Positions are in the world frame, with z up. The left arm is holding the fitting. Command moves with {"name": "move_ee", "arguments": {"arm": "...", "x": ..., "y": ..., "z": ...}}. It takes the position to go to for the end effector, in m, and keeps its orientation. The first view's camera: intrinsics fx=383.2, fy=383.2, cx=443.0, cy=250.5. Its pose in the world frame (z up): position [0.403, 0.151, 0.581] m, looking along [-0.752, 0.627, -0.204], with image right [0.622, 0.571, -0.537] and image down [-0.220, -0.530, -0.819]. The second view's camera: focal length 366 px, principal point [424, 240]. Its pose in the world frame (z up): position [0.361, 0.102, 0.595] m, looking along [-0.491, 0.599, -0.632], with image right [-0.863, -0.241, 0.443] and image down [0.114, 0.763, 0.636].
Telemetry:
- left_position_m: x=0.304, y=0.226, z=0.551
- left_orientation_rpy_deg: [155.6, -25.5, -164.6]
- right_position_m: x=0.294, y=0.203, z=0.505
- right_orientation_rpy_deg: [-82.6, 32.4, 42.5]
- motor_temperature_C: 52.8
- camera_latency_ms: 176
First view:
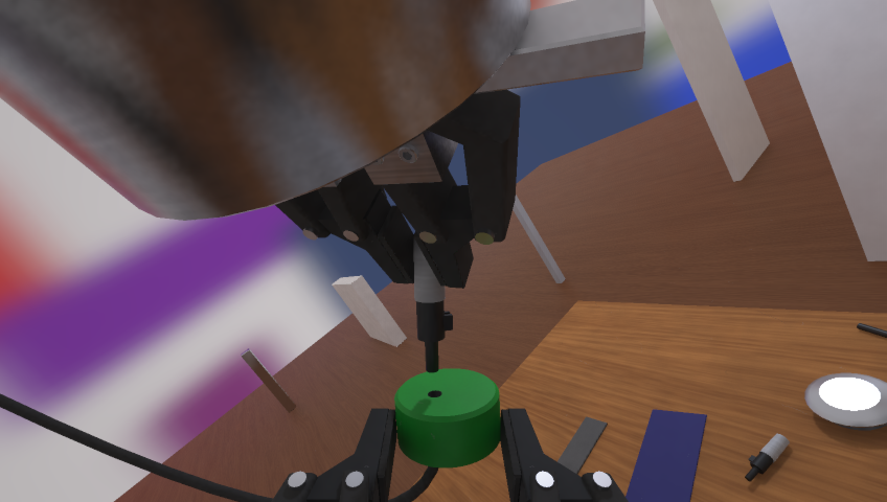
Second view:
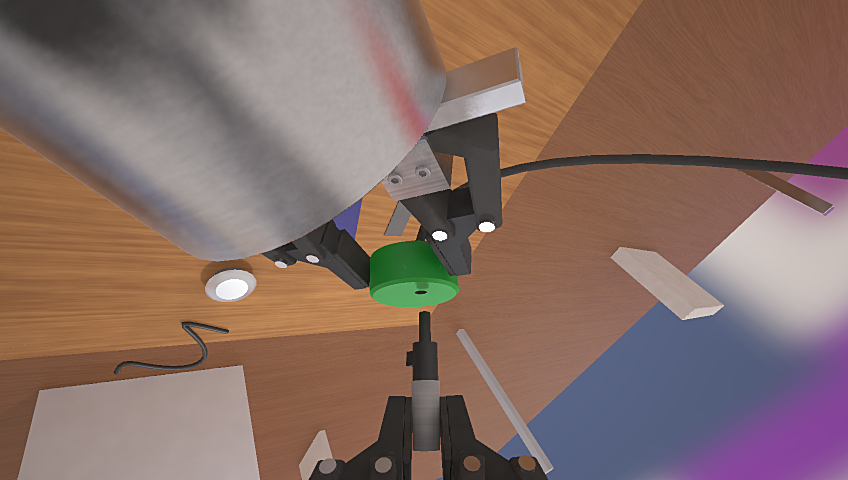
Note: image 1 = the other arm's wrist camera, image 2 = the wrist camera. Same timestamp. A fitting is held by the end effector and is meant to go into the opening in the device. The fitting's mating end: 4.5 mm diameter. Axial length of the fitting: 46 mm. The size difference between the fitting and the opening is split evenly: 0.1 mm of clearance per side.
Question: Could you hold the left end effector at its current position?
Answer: {"name": "move_ee", "arguments": {"arm": "left", "x": 0.304, "y": 0.226, "z": 0.551}}

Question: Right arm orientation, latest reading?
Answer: [-82.6, 32.4, 42.5]
